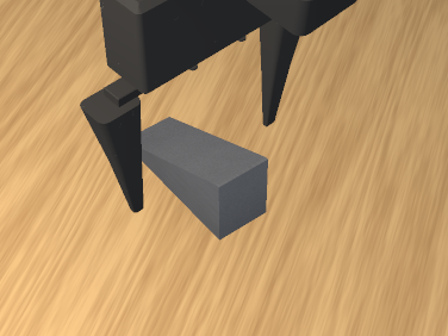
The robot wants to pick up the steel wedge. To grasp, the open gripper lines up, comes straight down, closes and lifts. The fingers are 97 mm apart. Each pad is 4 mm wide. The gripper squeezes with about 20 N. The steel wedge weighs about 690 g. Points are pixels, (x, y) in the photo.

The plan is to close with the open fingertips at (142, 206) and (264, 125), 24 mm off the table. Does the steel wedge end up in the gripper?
Yes.
